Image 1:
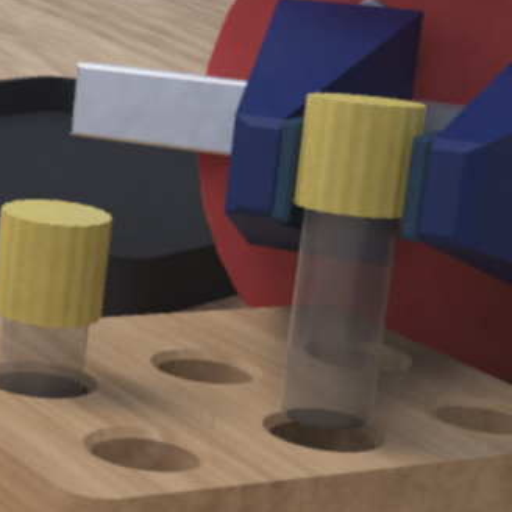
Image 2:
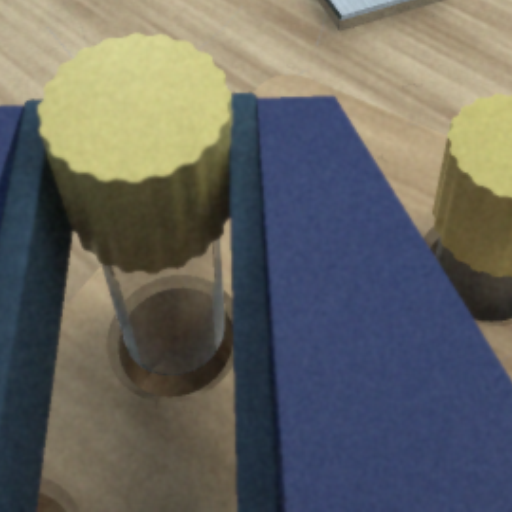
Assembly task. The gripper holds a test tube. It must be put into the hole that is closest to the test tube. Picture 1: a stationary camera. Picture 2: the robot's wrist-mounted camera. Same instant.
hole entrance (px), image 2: (175, 334)
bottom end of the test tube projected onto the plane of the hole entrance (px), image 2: (176, 335)
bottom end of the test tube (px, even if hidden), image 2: (174, 328)
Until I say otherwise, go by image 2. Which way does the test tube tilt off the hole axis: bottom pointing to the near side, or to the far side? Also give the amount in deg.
5 deg to the far side
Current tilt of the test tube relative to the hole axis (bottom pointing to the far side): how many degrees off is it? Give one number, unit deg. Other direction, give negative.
5
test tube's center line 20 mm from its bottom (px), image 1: (347, 247)
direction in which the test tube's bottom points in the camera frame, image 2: [-0.01, 0.67, 0.74]
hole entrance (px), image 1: (323, 430)
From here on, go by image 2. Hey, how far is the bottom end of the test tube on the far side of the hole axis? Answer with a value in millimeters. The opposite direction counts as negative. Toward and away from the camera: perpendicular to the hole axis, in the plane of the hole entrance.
0
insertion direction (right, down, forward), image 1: [-0.08, 0.95, 0.31]
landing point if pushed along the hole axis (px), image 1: (322, 430)
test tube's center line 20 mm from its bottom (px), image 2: (157, 227)
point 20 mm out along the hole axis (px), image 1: (349, 263)
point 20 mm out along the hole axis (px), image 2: (149, 223)
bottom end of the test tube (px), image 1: (324, 418)
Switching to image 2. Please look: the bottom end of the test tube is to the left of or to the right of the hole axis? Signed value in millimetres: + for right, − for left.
0
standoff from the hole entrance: 1 mm
